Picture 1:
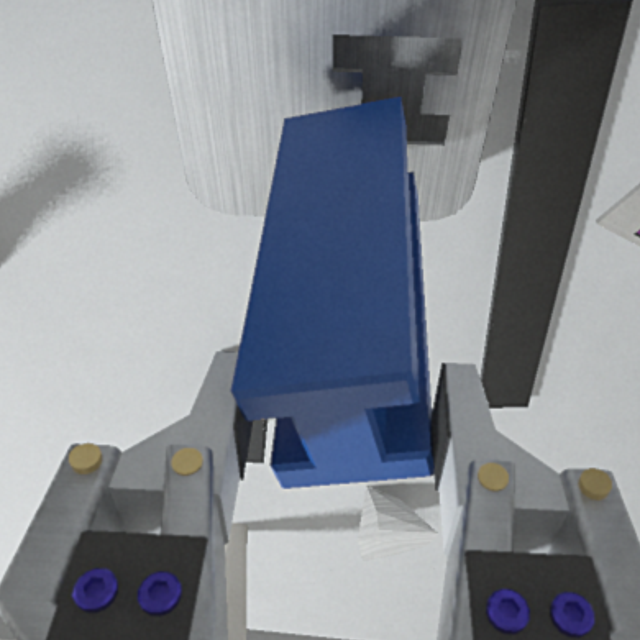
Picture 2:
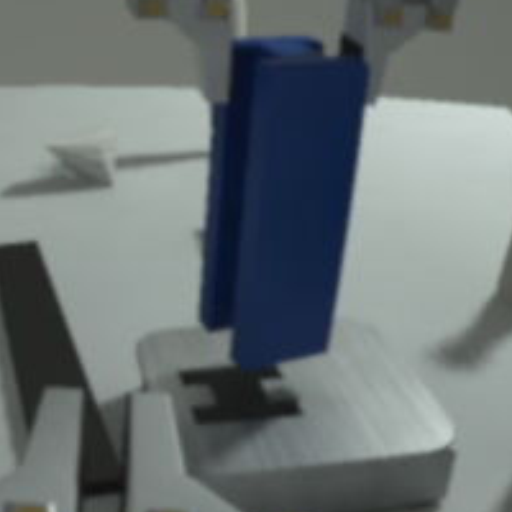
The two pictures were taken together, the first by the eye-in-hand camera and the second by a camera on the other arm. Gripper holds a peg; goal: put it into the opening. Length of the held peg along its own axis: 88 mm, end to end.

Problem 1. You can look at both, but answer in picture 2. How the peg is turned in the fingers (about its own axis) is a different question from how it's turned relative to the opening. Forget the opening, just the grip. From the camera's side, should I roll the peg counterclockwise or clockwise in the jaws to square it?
clockwise
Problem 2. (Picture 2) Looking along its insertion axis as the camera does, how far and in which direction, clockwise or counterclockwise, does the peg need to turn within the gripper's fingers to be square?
It needs to turn 14° clockwise in the fingers.
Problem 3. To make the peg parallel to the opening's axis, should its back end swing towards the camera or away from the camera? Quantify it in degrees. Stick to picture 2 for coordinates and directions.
away, 6°
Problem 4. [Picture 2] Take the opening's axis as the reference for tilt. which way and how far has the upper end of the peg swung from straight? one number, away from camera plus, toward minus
-6°
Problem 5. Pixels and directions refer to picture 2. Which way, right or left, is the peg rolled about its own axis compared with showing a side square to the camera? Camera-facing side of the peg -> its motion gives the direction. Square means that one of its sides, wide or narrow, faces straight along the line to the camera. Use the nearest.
right
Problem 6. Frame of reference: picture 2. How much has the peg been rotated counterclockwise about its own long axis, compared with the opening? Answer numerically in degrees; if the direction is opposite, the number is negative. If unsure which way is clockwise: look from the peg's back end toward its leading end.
14
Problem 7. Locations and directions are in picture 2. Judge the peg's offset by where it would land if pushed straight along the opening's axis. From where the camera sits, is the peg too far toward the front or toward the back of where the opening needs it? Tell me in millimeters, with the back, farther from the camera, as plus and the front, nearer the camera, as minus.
+14 mm
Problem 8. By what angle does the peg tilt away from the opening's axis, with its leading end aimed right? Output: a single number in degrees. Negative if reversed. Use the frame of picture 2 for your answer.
-3
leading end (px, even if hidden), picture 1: (354, 156)
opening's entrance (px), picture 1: (392, 93)
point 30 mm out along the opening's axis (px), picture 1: (396, 169)
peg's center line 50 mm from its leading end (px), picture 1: (347, 287)
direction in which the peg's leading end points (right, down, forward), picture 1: [0.04, -0.70, 0.71]
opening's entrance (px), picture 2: (238, 392)
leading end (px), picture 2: (261, 338)
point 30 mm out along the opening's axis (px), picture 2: (243, 298)
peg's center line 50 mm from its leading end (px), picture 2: (279, 184)
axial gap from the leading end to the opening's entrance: 11 mm
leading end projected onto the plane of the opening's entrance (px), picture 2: (259, 370)
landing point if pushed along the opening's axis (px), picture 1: (354, 130)
